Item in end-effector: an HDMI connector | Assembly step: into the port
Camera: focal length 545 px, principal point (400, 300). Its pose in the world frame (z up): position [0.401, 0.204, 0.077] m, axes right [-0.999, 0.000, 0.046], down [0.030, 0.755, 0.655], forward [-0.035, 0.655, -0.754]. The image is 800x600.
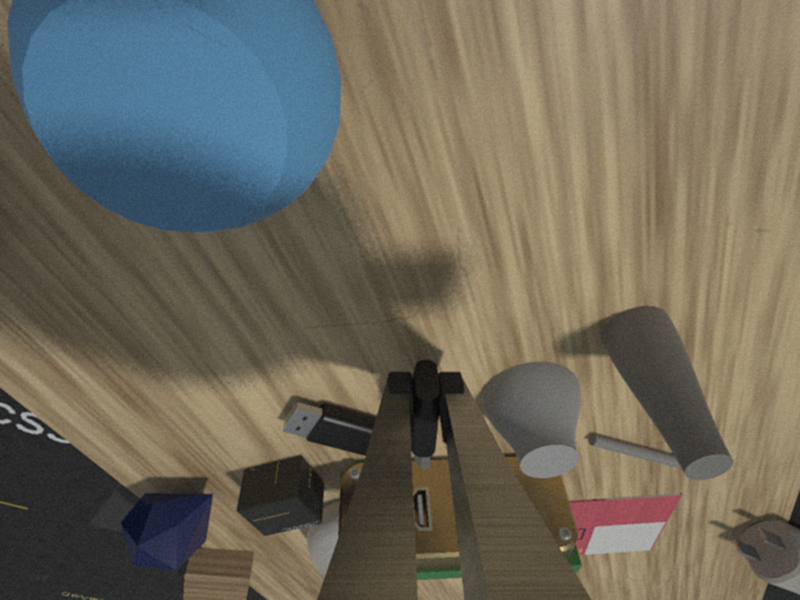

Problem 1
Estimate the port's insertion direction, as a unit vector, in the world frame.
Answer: [0.00, 1.00, 0.00]
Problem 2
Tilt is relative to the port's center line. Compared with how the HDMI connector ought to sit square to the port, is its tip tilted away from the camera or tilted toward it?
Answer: Away from the camera
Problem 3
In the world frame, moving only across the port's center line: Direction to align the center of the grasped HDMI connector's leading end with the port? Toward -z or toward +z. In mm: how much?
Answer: +z, 5.5 mm
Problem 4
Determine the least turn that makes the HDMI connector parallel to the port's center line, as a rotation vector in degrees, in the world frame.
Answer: [3, 0, 1]
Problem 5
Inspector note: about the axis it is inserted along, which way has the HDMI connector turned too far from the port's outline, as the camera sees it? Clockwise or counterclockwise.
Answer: clockwise
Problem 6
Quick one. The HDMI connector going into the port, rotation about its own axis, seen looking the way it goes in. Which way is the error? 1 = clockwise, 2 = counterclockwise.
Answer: 1
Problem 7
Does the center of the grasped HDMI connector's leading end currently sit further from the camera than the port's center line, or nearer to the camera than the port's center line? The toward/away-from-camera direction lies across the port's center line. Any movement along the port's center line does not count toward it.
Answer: further
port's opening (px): (420, 508)
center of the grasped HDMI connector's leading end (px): (421, 449)
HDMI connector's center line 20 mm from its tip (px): (424, 414)
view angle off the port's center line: 28 deg
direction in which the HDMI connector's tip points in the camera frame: [-0.01, 0.72, 0.69]
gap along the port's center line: 28.8 mm
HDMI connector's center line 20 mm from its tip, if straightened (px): (423, 412)
